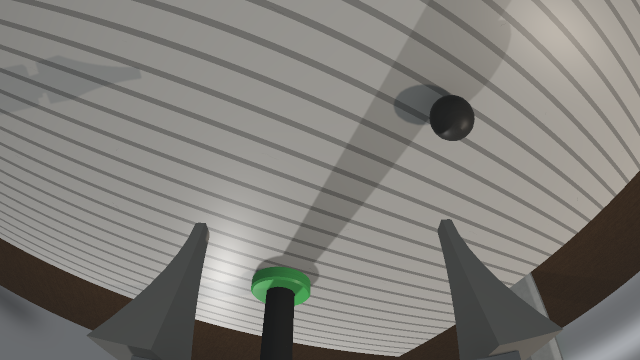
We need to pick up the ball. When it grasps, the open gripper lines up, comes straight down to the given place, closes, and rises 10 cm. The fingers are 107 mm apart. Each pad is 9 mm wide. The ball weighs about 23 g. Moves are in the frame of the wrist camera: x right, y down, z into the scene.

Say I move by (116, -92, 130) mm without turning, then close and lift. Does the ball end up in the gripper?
Yes.

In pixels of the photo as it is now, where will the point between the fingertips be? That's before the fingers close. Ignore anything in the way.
(449, 102)

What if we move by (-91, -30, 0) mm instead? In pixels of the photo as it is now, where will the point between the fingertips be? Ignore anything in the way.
(138, 163)

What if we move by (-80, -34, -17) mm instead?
(139, 151)
